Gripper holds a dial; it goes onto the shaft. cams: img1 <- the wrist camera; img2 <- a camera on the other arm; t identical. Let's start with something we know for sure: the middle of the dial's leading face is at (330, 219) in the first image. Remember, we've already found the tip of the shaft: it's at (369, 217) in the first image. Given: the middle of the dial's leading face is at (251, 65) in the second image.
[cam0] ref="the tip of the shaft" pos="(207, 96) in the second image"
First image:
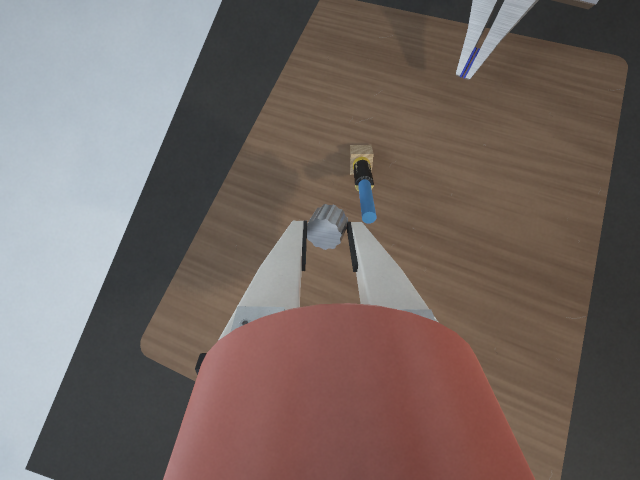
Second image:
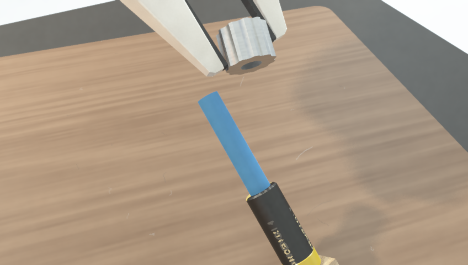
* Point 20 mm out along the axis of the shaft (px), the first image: (372, 239)
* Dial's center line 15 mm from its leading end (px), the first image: (323, 234)
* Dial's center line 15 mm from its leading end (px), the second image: (241, 30)
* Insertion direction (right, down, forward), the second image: [0.49, 0.87, -0.03]
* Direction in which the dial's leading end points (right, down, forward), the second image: [0.26, 0.96, -0.11]
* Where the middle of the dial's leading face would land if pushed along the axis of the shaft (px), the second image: (255, 73)
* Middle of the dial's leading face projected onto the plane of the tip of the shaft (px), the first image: (330, 216)
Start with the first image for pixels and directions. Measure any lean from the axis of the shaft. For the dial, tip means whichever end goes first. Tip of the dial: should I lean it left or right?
Left.
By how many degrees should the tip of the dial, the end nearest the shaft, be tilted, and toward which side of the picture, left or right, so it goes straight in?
14.7° to the left
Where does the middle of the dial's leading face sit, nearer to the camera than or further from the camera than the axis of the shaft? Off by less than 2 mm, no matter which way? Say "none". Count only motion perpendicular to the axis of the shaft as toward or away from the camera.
Nearer
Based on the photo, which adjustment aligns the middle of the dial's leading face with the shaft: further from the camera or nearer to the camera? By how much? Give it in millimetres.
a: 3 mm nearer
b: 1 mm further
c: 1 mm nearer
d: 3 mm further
d
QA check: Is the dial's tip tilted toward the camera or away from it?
The tip is tilted 2.4° away from the camera.
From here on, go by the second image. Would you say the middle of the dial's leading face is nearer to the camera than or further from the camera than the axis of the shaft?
Further
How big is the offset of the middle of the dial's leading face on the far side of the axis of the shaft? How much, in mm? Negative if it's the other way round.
9
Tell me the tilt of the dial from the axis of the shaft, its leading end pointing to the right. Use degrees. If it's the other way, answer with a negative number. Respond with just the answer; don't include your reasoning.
-13.8
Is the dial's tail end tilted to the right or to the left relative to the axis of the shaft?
Right
